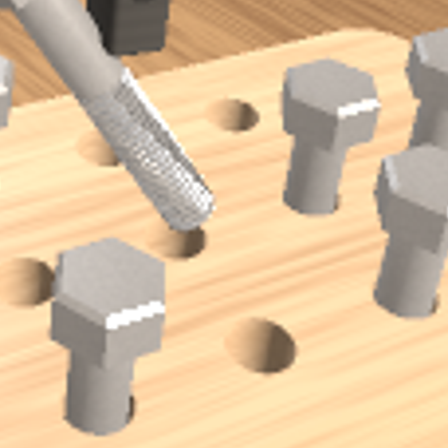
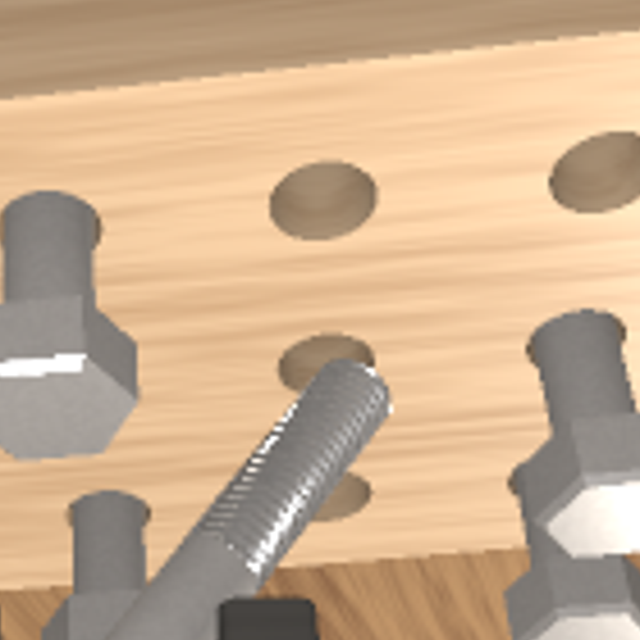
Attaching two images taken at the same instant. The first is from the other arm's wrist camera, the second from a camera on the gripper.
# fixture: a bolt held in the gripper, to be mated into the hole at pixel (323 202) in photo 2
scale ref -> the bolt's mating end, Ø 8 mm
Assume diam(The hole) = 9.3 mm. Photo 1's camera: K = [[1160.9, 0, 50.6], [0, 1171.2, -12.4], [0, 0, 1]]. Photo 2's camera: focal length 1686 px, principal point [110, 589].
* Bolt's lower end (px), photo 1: [191, 210]
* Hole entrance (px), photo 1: [104, 147]
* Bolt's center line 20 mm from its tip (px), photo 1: [123, 115]
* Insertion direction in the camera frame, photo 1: [-0.05, 0.86, 0.51]
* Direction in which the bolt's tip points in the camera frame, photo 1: [0.51, 0.72, 0.47]
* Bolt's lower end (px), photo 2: [355, 391]
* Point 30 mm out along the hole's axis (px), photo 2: [359, 484]
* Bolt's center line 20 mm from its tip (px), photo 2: [255, 520]
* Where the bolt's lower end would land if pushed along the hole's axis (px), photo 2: [351, 361]
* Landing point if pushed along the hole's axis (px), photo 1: [188, 230]

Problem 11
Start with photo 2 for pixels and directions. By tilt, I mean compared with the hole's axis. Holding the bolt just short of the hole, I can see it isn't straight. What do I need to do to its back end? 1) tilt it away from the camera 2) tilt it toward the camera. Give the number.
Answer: 1

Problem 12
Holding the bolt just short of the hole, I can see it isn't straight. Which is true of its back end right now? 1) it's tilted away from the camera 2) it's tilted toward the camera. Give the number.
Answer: 2

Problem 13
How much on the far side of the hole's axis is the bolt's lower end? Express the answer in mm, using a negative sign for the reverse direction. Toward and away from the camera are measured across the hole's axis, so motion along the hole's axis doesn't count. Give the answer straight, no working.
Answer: 21

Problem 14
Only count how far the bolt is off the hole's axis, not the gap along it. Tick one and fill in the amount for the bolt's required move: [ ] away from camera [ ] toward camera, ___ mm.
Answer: Toward camera, 21 mm

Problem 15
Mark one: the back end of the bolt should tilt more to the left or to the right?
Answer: right

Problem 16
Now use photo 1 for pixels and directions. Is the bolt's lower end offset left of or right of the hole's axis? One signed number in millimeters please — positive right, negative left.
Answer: 14
